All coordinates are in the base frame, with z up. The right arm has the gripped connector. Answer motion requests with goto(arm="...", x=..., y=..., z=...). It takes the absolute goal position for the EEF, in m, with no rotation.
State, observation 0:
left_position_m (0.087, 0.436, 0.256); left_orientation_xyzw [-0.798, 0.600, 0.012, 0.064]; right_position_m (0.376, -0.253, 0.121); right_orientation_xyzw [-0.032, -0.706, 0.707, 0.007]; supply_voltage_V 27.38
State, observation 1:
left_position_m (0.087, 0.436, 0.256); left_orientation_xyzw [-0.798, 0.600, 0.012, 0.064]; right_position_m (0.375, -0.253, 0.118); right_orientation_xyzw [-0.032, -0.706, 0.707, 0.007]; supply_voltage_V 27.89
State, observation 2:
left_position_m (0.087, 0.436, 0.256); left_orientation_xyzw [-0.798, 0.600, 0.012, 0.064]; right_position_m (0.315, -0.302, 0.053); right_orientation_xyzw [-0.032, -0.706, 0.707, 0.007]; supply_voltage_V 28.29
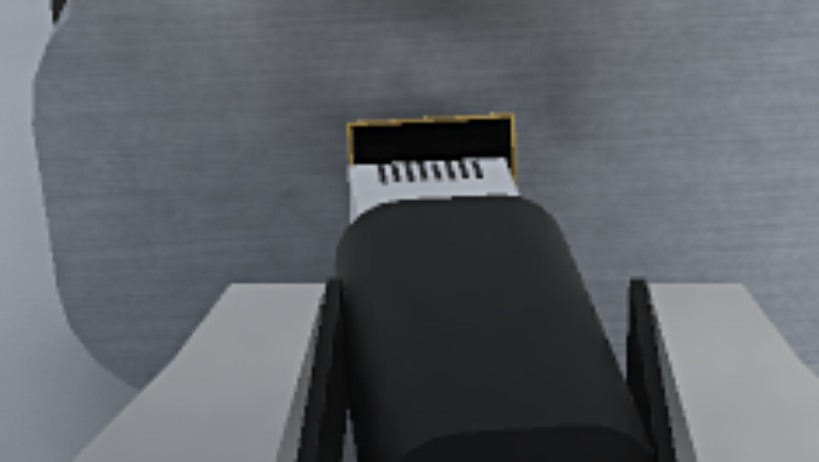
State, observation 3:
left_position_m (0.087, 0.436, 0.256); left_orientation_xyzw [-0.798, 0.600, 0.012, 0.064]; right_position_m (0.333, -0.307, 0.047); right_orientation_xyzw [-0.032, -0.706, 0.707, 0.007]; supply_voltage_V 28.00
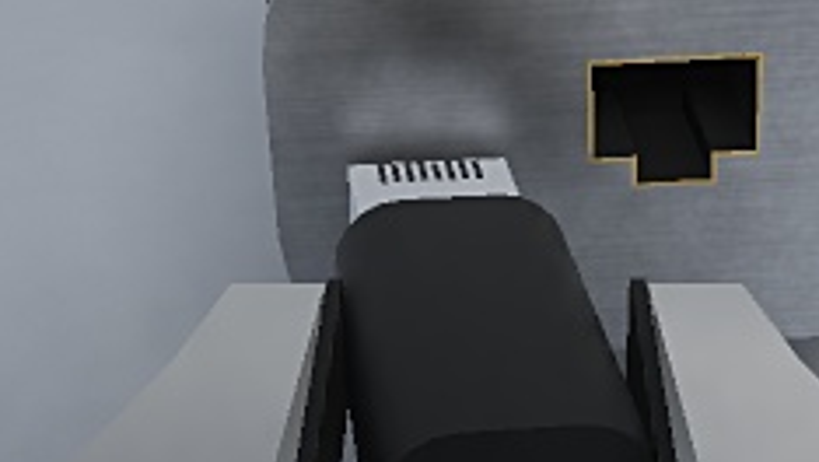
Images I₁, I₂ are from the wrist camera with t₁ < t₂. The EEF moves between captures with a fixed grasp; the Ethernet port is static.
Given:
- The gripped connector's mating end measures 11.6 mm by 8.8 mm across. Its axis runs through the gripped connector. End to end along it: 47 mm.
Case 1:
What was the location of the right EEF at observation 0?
(0.376, -0.253, 0.121)
